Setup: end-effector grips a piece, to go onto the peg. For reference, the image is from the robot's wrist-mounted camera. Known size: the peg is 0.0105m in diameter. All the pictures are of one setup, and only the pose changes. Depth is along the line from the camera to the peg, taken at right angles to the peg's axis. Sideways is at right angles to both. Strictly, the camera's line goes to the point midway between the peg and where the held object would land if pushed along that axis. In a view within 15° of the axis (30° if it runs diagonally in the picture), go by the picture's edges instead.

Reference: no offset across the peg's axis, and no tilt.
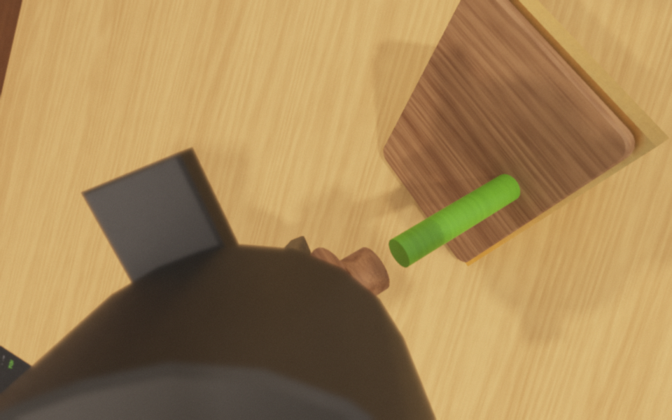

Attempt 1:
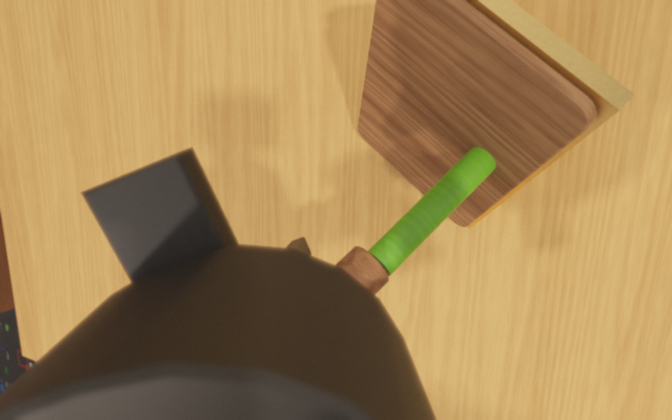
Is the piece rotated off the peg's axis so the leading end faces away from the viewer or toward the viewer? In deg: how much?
4 degrees away

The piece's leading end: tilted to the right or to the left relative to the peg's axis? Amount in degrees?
1 degree right
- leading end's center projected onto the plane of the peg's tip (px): (375, 260)
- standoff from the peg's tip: 1.5 mm

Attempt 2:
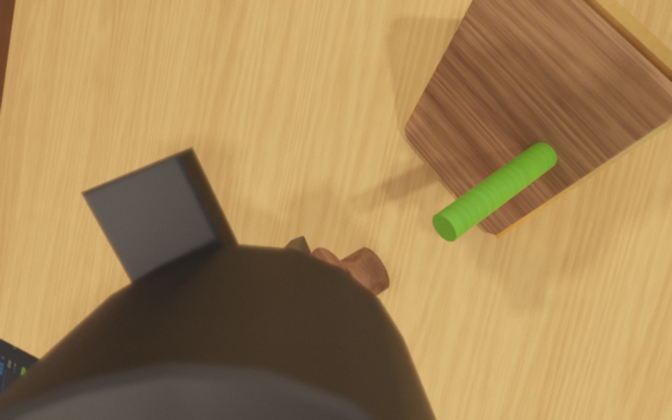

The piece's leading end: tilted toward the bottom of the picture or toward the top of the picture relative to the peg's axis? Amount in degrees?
4 degrees down
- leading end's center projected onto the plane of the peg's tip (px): (432, 226)
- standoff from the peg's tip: 25.4 mm

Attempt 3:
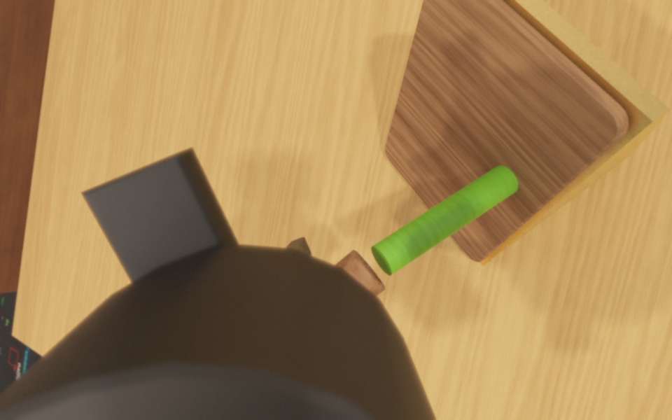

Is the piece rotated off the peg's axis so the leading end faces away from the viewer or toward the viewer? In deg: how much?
19 degrees toward

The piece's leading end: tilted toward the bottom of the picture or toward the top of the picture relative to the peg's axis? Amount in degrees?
6 degrees up
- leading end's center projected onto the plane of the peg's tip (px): (381, 261)
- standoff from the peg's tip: 4.4 mm

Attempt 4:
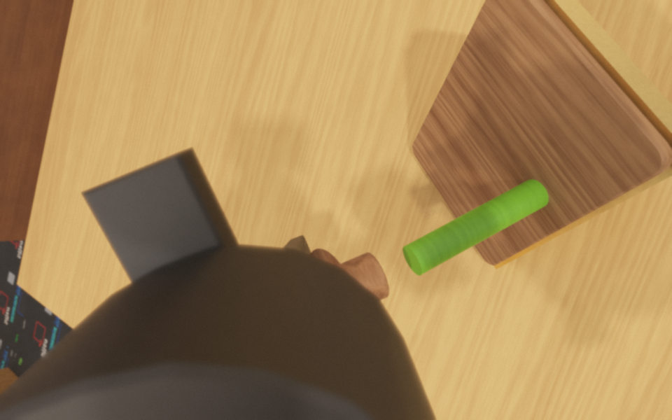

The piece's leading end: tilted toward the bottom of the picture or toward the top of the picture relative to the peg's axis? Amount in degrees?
4 degrees down
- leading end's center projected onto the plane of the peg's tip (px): (409, 257)
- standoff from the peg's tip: 12.0 mm

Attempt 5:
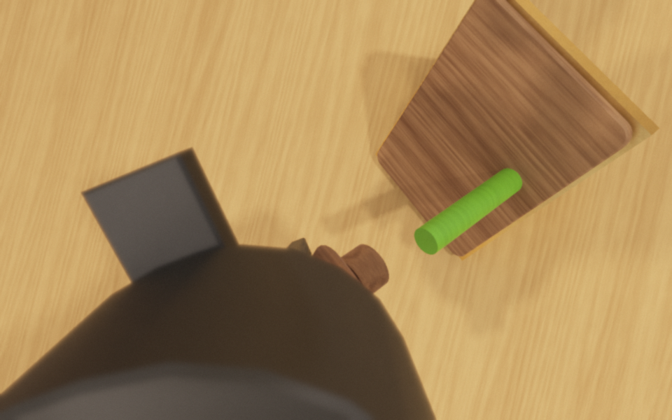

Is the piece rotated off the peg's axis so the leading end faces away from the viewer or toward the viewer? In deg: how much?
1 degree toward

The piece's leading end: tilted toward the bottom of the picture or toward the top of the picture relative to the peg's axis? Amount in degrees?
1 degree up
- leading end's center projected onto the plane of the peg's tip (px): (418, 231)
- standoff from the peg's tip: 22.2 mm

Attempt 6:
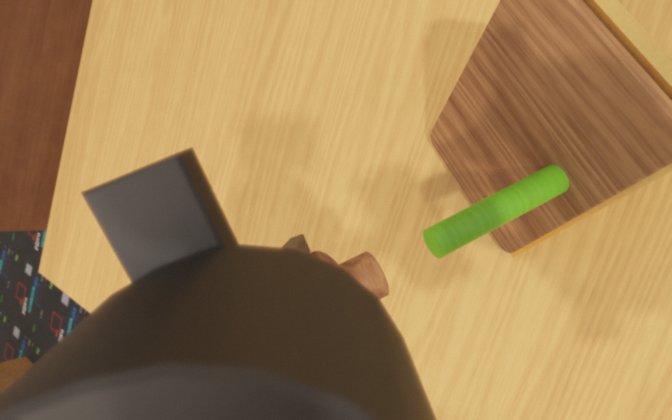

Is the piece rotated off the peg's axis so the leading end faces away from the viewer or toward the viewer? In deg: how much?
0 degrees

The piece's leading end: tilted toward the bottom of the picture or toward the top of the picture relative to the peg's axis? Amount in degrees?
1 degree down
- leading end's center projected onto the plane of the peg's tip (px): (432, 243)
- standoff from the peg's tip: 20.7 mm
